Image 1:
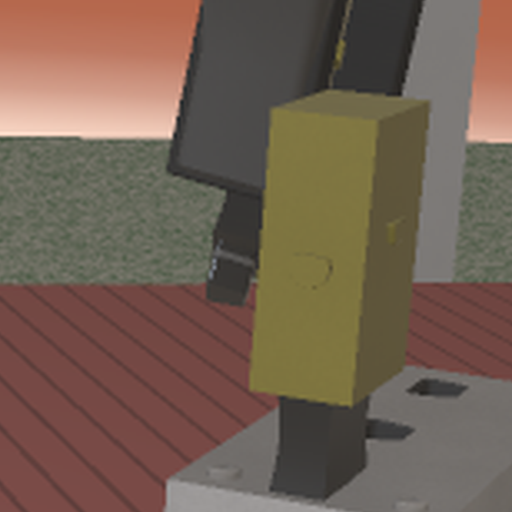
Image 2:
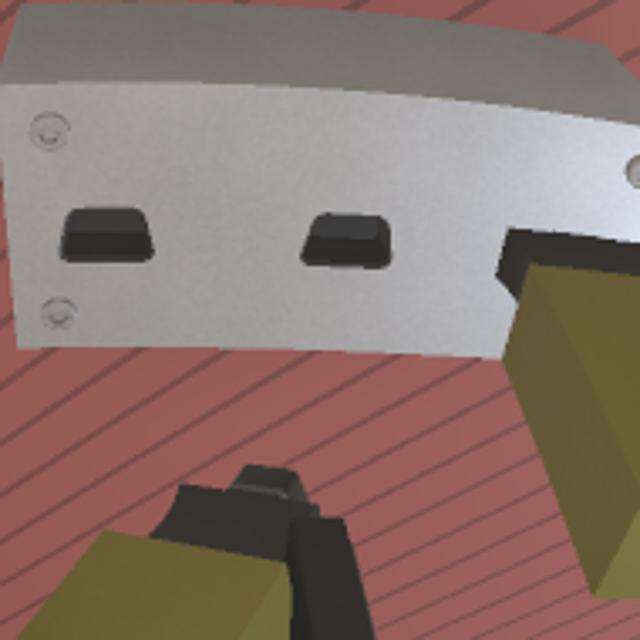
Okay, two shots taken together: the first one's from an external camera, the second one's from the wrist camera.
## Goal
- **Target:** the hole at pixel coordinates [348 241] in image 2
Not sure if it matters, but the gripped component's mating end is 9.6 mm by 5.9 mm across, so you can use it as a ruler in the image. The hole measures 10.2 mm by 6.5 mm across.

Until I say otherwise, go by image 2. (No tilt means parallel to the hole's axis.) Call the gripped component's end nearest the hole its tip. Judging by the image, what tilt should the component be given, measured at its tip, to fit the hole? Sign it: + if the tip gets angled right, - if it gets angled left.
-28°

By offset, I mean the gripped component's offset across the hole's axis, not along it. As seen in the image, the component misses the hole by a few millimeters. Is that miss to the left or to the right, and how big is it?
To the left, 14.9 mm

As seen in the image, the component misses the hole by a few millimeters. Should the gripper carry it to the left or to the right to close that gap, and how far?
To the right, 14.9 mm

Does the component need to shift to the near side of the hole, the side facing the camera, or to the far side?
near

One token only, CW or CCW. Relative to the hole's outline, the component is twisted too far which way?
CCW

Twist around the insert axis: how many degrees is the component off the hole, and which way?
17°, counterclockwise

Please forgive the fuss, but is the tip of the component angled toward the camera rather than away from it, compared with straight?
No

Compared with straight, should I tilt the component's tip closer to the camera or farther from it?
Closer to the camera.
